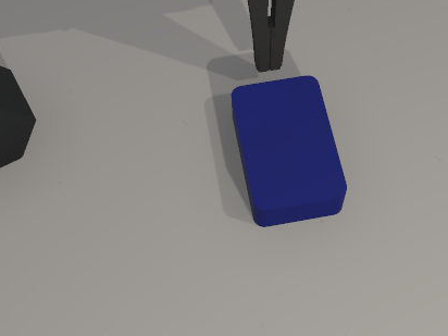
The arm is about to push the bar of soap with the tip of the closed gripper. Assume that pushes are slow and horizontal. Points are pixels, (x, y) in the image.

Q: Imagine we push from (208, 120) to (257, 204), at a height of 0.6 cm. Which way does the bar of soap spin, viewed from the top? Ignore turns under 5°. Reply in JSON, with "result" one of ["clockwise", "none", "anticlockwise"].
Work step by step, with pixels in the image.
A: In the image, it goes mostly down.
The center of mass is at (286, 149). Projected to the push's height, it's at (286, 154).
The push's line passes left of the center of mass.
Pushing down, left of the center of mass, turns it counterclockwise.
Answer: {"result": "anticlockwise"}
